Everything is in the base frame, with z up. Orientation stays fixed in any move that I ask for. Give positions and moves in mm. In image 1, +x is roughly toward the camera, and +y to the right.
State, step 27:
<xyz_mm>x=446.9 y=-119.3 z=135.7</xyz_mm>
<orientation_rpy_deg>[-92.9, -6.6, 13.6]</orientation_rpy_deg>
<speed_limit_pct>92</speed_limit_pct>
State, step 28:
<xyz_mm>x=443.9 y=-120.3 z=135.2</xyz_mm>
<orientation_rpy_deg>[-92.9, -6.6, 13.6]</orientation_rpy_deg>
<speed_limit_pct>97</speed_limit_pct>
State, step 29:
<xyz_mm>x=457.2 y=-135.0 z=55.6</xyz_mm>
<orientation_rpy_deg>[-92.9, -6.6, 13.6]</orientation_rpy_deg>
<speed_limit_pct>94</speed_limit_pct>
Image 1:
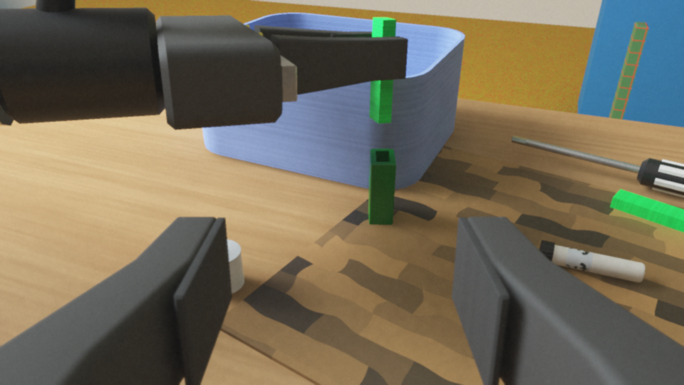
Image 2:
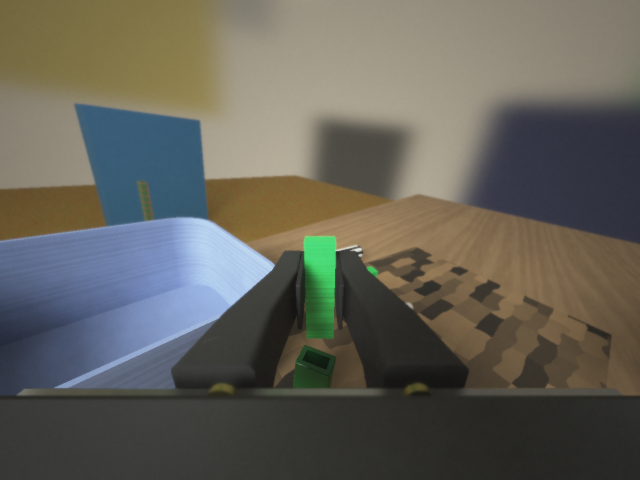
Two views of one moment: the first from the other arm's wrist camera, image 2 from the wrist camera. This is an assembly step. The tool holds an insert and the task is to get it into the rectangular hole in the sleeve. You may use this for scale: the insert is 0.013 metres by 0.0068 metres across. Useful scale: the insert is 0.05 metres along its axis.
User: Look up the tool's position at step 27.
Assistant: x=446.9 y=-119.3 z=135.7

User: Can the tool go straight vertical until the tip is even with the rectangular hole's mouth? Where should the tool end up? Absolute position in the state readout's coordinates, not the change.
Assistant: x=457.2 y=-135.0 z=34.5
